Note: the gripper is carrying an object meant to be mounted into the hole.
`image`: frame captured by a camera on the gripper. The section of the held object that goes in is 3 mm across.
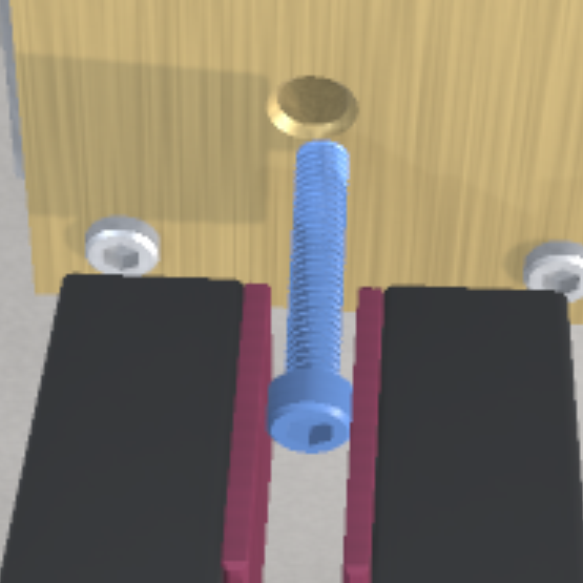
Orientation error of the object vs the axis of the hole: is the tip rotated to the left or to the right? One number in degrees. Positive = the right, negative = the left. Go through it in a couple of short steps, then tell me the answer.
Tip at (322, 155)
10 mm back along its center line: (315, 299)
If it were straight, that would be at (313, 294)
The difference has a component of 2.8 px to the right
At about 18.55 px/mm, that's 2.8 / 18.55 = 0.2 mm
Its rear end leans asin(0.2 / 10) = 1° that way, so its tip points to the left
So: -1
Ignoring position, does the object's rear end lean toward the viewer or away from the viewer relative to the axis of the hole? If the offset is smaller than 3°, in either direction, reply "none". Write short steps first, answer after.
Tip at (322, 155)
10 mm back along its center line: (315, 299)
If it were straight, that would be at (313, 294)
The difference has a component of 5.2 px away from the viewer
At about 11.75 px/mm, that's 5.2 / 11.75 = 0.4 mm
Its rear end leans asin(0.4 / 10) = 2° that way, so its tip points toward the viewer
So: none
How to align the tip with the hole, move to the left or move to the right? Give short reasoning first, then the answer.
Tip at (322, 155), hole at (312, 108)
Gap along the axis ≈ 1.5 mm
Pushed straight in, it lands at (323, 135)
Its miss has a component of 13.0 px to the right
Scale that way ≈ 17.93 px/mm
Offset = 13.0 / 17.93 = 0.7 mm
So: left
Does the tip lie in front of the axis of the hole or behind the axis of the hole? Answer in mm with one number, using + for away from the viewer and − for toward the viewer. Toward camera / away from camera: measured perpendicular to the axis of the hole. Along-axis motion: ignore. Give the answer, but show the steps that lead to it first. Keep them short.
Tip at (322, 155), hole at (312, 108)
Gap along the axis ≈ 1.5 mm
Pushed straight in, it lands at (323, 135)
Its miss has a component of 26.5 px away from the viewer
Scale that way ≈ 12.24 px/mm
Offset = 26.5 / 12.24 = 2.2 mm
So: 2.2
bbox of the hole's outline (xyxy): [276, 83, 348, 132]
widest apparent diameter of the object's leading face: 53 px
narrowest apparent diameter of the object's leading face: 34 px
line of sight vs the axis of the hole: 47°
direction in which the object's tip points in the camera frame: [0.03, -0.85, 0.53]
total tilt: 3°
